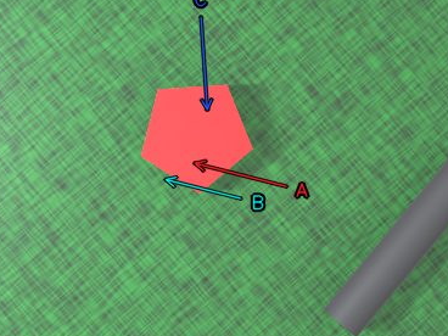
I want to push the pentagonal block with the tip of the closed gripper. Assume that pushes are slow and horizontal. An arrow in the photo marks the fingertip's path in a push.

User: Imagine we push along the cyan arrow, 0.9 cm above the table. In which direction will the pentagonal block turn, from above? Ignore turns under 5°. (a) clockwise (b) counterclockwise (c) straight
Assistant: a
